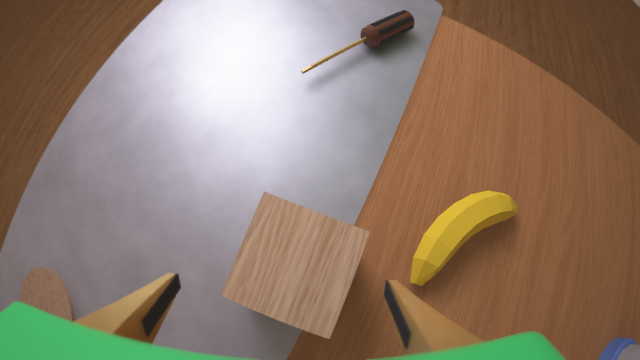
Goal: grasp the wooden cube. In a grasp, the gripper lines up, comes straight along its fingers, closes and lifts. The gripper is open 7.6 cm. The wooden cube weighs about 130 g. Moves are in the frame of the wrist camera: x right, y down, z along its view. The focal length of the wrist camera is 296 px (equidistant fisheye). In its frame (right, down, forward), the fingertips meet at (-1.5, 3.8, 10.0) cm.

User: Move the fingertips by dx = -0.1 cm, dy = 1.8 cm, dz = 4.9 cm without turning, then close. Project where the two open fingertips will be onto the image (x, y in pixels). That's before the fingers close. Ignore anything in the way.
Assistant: (220, 283) and (361, 286)

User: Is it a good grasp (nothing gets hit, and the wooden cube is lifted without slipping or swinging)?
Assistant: Yes
